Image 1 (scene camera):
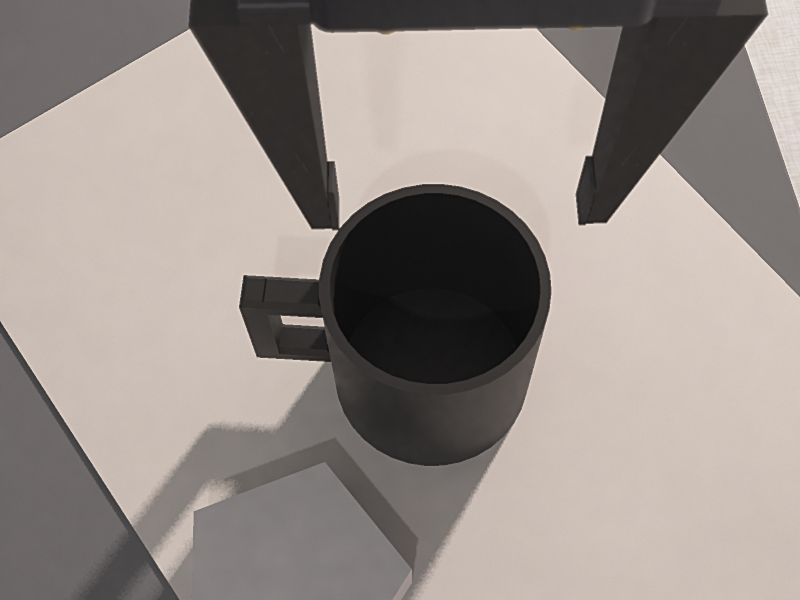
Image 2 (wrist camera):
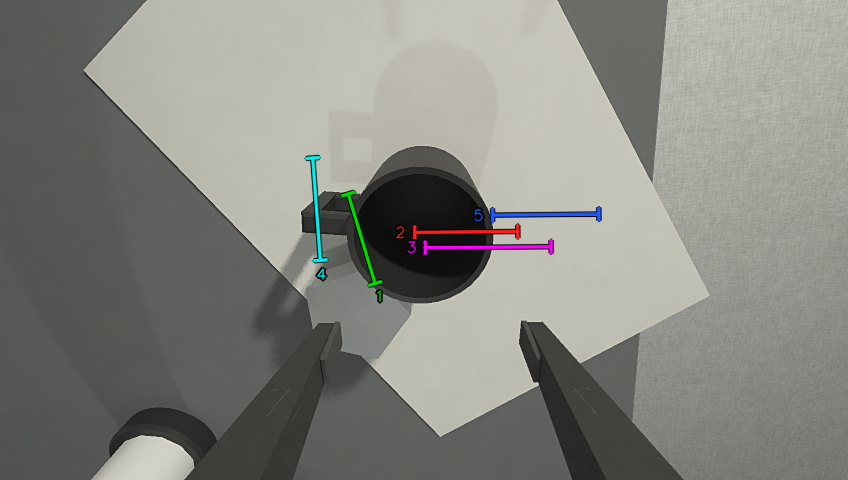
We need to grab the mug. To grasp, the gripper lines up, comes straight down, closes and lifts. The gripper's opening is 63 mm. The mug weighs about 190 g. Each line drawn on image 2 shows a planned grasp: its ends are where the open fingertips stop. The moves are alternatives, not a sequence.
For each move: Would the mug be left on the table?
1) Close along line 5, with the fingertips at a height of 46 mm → Yes.
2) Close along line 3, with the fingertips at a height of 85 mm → Yes.
